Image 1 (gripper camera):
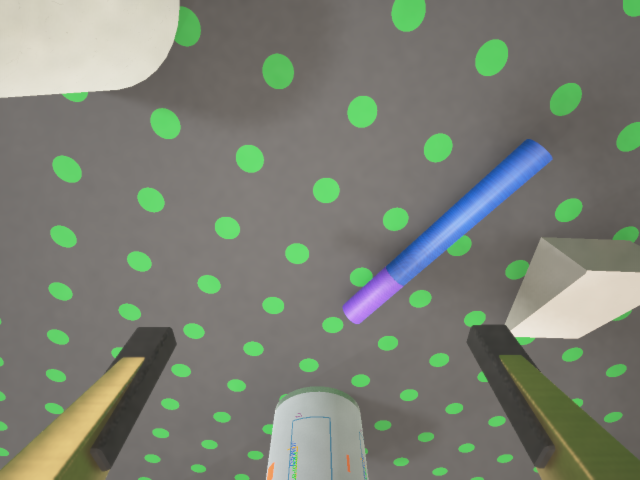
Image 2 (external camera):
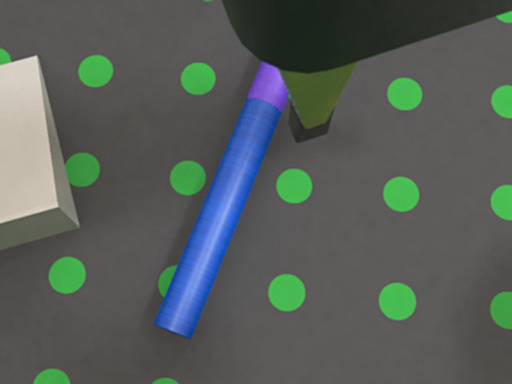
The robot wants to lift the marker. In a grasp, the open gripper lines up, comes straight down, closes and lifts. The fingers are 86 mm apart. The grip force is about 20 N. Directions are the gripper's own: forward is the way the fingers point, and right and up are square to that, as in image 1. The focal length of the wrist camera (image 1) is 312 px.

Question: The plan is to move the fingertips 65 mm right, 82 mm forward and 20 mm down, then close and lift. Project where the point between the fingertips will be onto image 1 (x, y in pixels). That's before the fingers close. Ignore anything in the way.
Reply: (438, 252)

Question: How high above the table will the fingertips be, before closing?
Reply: 19 mm

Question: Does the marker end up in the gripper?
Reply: No.

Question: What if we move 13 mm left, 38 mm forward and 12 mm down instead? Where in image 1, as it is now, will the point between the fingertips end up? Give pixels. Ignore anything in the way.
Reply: (290, 290)

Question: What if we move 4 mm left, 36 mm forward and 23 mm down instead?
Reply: (311, 313)

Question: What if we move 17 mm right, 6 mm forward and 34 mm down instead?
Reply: (367, 393)

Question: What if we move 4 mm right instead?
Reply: (335, 334)
